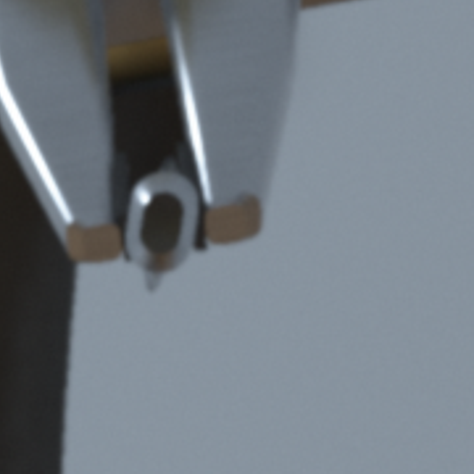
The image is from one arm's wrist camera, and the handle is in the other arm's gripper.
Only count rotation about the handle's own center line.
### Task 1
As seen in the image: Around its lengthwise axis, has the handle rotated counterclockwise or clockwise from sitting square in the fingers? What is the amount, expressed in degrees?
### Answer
clockwise, 16 degrees
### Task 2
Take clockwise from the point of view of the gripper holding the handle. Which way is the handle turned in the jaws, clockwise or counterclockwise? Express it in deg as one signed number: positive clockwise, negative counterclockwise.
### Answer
-16
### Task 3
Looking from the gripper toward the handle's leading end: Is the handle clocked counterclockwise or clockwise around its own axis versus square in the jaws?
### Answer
counterclockwise
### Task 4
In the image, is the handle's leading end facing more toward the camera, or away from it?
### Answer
toward
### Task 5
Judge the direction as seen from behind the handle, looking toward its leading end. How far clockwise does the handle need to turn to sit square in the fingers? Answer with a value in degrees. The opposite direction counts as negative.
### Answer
16
